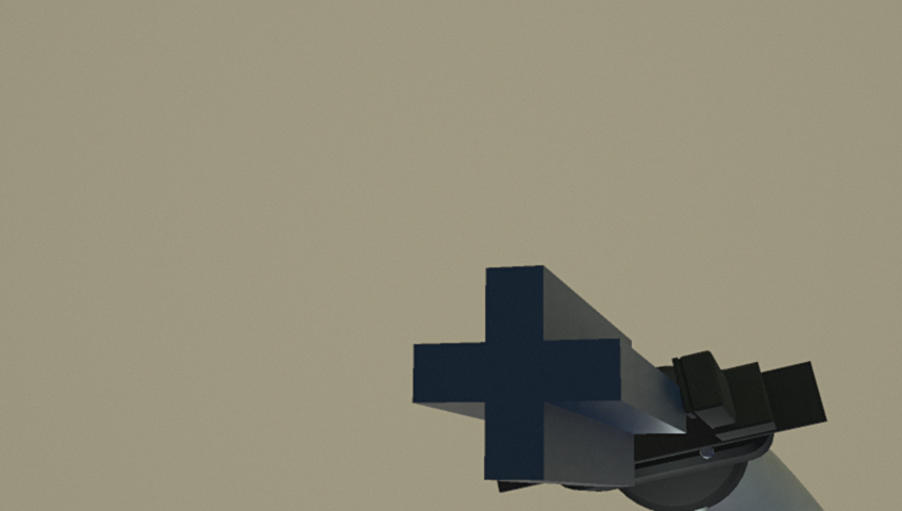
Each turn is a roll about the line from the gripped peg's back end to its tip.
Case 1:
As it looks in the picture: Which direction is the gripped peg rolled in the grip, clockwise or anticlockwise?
clockwise
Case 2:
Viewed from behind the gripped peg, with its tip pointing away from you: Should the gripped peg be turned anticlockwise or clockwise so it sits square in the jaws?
clockwise
